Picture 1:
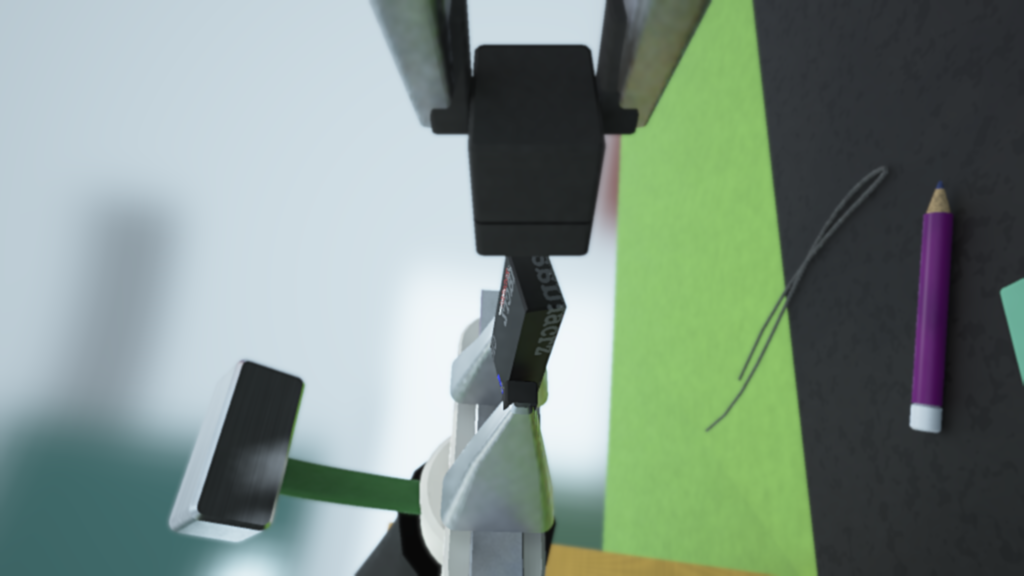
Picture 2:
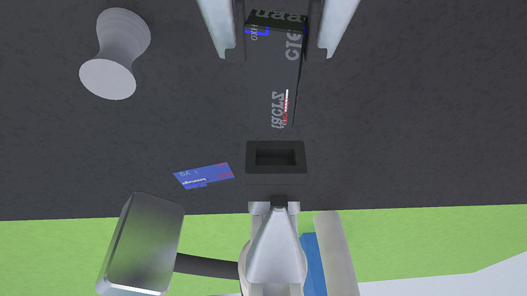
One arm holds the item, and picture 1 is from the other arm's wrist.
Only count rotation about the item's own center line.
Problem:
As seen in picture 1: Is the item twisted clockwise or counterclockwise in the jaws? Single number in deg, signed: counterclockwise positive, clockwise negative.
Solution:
14
